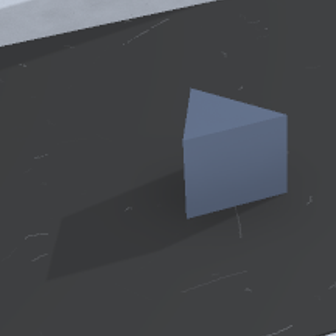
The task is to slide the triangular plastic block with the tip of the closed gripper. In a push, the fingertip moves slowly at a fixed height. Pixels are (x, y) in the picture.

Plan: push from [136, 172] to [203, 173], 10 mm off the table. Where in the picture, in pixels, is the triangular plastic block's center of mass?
[221, 153]

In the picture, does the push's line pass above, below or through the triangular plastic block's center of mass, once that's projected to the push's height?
Through it

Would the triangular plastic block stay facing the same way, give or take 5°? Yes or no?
Yes
